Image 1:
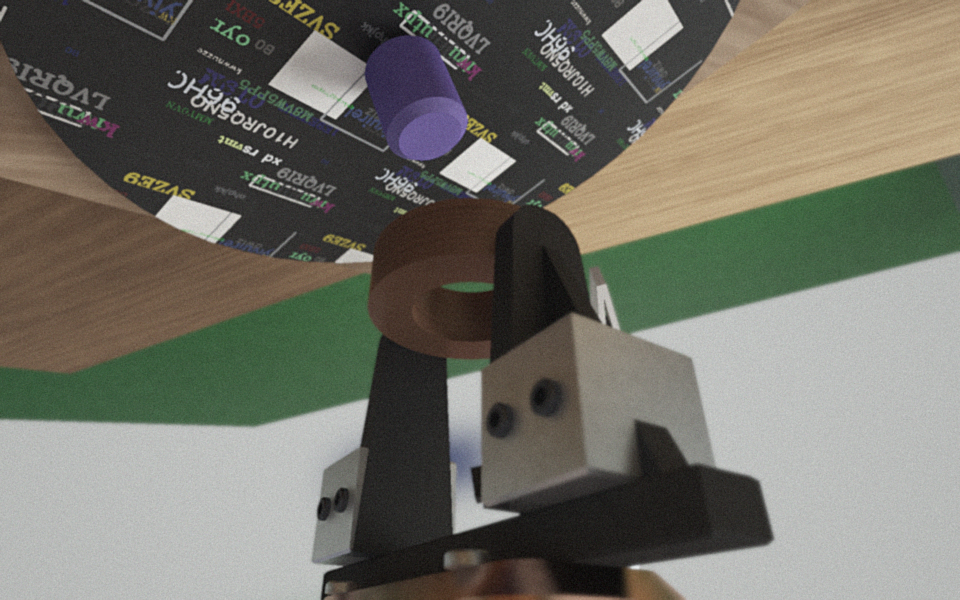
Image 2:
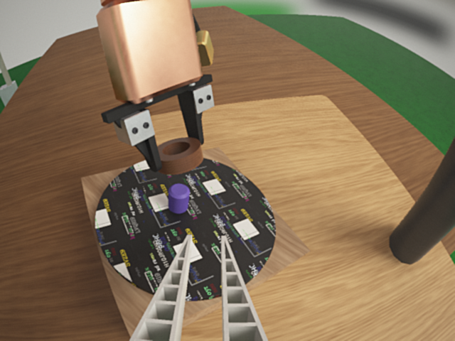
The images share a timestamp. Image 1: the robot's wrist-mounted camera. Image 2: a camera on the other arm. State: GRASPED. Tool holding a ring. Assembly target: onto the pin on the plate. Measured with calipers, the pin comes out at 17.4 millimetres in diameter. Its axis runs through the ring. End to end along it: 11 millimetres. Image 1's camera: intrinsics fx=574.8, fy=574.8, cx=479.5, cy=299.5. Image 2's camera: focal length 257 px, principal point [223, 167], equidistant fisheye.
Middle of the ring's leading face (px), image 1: [471, 262]
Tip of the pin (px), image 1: [430, 137]
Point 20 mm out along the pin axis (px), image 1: [461, 214]
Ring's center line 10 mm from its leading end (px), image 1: [470, 308]
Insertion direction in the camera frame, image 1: [-0.33, -0.85, 0.41]
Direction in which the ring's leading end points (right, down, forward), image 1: [0.00, -0.85, 0.53]
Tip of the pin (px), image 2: [179, 189]
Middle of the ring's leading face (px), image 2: [179, 161]
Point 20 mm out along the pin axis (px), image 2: [180, 170]
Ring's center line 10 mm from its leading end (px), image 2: [176, 149]
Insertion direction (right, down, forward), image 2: [-0.17, 0.76, 0.62]
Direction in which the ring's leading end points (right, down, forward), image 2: [0.14, 0.85, 0.51]
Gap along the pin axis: 29.8 mm
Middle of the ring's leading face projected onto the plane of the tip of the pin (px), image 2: [177, 190]
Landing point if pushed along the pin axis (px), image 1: [424, 144]
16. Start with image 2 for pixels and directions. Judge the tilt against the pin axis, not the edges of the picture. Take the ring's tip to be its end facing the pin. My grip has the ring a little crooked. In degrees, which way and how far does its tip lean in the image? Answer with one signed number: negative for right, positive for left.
-17°
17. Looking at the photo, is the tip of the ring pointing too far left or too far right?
It's pointing too far right.
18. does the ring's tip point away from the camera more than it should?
no
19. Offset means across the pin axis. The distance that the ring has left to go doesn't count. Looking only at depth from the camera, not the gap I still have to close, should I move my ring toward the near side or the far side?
Toward the far side.
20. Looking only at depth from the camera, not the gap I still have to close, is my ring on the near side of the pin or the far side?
It's on the near side.
